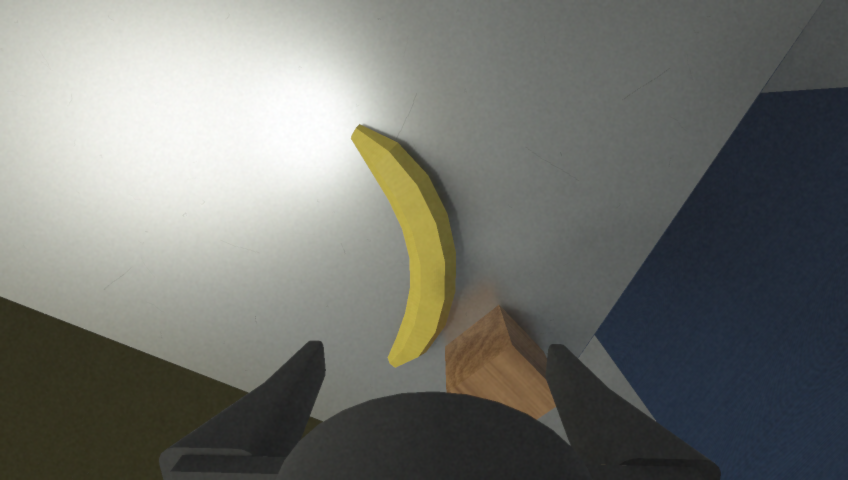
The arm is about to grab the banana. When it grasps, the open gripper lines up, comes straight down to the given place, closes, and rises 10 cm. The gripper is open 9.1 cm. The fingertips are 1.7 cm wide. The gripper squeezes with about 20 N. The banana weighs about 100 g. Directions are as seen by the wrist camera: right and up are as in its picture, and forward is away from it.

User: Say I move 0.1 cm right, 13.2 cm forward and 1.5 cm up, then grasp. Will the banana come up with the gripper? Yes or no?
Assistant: Yes
